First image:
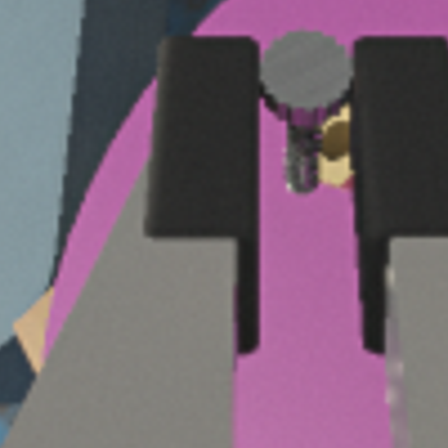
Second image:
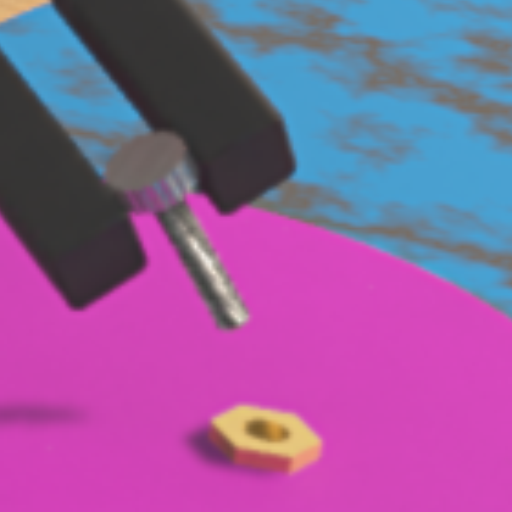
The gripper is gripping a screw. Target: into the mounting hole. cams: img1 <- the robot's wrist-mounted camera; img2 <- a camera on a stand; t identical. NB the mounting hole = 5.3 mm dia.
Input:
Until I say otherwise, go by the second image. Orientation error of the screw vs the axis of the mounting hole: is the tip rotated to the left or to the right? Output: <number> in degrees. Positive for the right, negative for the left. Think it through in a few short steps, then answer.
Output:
Tip at [233, 319]
20 mm back along its center line: [161, 191]
If it were straight, that would be at [259, 157]
The difference has a component of 90.8 px to the left
At about 9.41 px/mm, that's 90.8 / 9.41 = 9.6 mm
Its rear end leans asin(9.6 / 20) = 29° that way, so its tip points to the right
So: 29

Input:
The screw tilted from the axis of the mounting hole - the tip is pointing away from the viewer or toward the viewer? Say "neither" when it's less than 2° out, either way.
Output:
away

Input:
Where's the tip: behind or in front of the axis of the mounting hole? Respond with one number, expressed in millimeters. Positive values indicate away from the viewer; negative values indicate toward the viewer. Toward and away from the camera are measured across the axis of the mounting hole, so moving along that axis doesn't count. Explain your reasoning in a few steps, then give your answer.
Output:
The second image: tip at [233, 319], mounting hole at [266, 430]
The first image: tip at [302, 180], mounting hole at [337, 140]
Let g be the gap along the axis, d the offset away from the second image's camera, and s the offset to the right in the second image
s ≈ -5.5 mm
In the second image it looks 11.5 mm out along the axis: 0.9 g + 0.44 d = 11.5
In the first image it looks 5.9 mm across the axis (down is positive): 0.97 d + 0.24 s = 5.9
Solving: g = 9.1 mm, d = 7.4 mm
So: 7.4

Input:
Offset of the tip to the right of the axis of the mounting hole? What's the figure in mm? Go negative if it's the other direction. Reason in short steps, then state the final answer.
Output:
Tip at [233, 319], mounting hole at [266, 430]
Gap along the axis ≈ 9.1 mm
Pushed straight in, it lands at [221, 391]
Its miss has a component of 50.8 px to the left
Scale that way ≈ 9.31 px/mm
Offset = 50.8 / 9.31 = 5.5 mm
So: -5.5
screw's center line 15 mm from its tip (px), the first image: [304, 115]
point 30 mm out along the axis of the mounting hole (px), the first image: [184, 35]
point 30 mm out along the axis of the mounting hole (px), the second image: [308, 185]
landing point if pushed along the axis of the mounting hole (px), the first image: [346, 208]
